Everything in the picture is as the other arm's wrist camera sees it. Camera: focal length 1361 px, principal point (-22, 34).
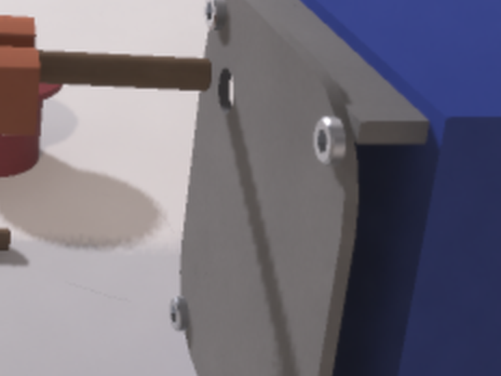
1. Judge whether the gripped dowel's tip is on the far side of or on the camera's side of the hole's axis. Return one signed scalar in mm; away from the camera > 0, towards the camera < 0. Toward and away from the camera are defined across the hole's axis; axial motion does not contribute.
1.5
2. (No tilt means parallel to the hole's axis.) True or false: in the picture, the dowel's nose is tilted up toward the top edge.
False
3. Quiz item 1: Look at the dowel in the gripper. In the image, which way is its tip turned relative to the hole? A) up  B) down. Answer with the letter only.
B
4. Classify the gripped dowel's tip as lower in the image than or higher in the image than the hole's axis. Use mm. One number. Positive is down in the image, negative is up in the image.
-2.4
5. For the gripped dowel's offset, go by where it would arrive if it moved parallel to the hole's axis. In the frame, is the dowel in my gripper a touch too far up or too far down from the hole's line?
up
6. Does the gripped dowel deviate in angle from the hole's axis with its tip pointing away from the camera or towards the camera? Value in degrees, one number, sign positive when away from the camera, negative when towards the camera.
-7
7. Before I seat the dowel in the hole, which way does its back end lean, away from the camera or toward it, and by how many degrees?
Away from the camera, by 7 degrees.
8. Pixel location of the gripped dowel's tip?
(209, 75)
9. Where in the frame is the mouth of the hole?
(225, 90)
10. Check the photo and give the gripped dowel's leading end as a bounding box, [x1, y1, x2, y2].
[206, 61, 211, 88]
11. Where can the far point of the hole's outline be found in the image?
(218, 90)
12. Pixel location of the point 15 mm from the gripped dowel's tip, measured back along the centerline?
(112, 70)
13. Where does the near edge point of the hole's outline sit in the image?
(233, 90)
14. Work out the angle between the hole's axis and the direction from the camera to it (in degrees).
72
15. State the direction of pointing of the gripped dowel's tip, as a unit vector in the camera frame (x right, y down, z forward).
[1.00, 0.05, 0.02]
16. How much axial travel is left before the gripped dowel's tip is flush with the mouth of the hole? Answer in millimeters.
2.1 mm
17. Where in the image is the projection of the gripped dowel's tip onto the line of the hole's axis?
(212, 90)
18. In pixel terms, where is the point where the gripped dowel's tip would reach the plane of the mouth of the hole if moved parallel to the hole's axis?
(222, 74)
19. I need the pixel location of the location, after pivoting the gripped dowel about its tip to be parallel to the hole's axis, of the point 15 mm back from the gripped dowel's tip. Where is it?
(114, 75)
